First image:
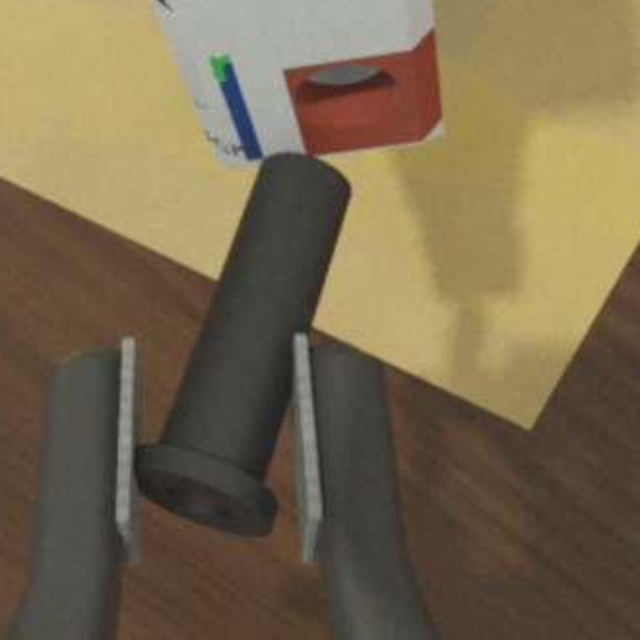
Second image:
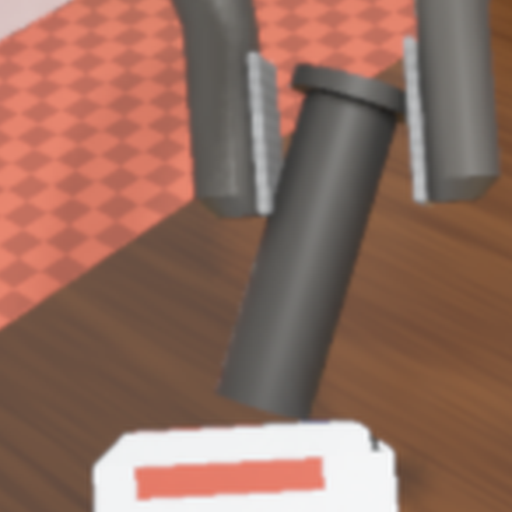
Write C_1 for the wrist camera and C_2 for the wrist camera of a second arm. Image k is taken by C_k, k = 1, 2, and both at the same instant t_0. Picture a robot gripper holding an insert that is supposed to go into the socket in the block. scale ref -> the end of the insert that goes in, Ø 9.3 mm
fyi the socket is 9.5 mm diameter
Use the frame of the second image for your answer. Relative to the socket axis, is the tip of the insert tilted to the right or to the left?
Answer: left
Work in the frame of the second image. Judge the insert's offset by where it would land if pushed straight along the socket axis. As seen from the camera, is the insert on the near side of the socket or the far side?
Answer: far
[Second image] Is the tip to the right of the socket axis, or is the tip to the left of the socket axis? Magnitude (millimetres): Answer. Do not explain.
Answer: 5.2 mm right
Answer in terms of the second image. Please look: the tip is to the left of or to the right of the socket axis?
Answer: right
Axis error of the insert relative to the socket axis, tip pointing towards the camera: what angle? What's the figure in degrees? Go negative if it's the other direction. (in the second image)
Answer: -4
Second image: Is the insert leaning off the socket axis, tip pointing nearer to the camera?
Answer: no
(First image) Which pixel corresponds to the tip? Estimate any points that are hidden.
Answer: (305, 180)
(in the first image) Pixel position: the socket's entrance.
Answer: (346, 97)
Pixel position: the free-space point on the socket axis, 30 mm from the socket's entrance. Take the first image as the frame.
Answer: (387, 434)
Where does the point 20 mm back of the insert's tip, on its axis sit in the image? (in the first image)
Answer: (241, 370)
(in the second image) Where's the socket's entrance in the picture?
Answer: (205, 429)
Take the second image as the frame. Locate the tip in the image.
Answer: (261, 406)
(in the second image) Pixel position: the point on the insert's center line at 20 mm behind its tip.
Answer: (322, 202)
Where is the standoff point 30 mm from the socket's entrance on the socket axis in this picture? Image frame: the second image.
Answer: (187, 91)
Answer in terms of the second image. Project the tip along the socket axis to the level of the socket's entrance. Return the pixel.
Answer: (262, 425)
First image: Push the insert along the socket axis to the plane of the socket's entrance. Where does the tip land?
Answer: (304, 165)
